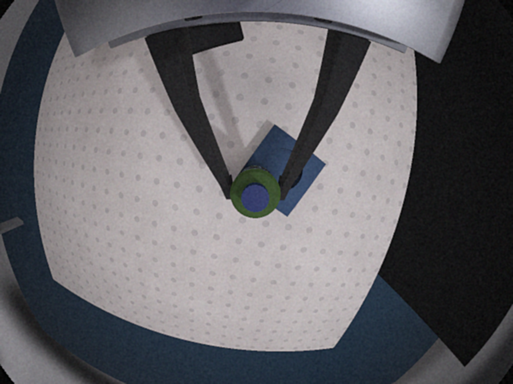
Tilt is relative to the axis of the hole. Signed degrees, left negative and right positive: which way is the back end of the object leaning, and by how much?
-2°
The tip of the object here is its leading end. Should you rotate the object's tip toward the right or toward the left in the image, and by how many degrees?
Toward the left, 2°
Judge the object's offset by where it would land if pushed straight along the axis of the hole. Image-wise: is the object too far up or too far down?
Too far down
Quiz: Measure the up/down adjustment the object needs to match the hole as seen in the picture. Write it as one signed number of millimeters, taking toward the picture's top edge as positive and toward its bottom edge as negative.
+12.9 mm
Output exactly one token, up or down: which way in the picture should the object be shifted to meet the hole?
up
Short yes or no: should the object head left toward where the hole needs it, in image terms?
No
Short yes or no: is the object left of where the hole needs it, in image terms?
Yes
